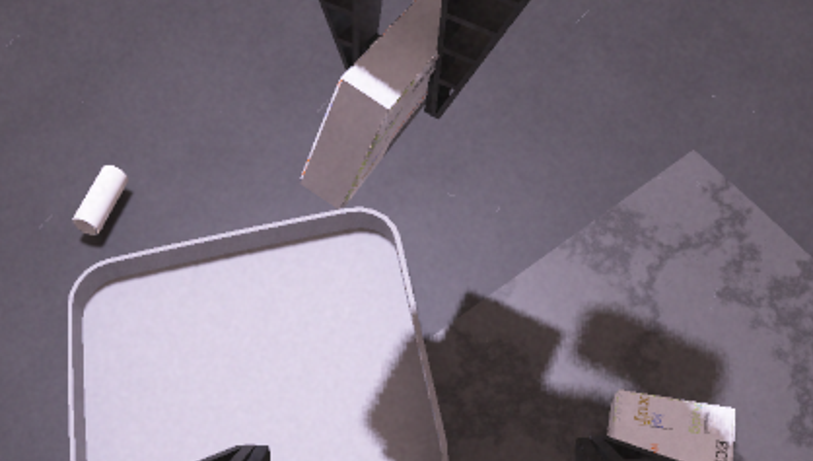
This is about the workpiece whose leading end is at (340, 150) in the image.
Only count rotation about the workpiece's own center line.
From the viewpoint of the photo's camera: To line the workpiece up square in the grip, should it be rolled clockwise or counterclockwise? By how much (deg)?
15° counterclockwise
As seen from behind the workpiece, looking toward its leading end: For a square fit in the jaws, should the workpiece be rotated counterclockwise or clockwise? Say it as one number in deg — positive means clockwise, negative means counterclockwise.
15
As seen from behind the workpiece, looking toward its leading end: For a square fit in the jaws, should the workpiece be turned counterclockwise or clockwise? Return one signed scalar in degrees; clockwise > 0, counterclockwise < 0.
15
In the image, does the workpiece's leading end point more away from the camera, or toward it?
toward
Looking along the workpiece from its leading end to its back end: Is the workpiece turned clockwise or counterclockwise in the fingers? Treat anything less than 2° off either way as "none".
clockwise
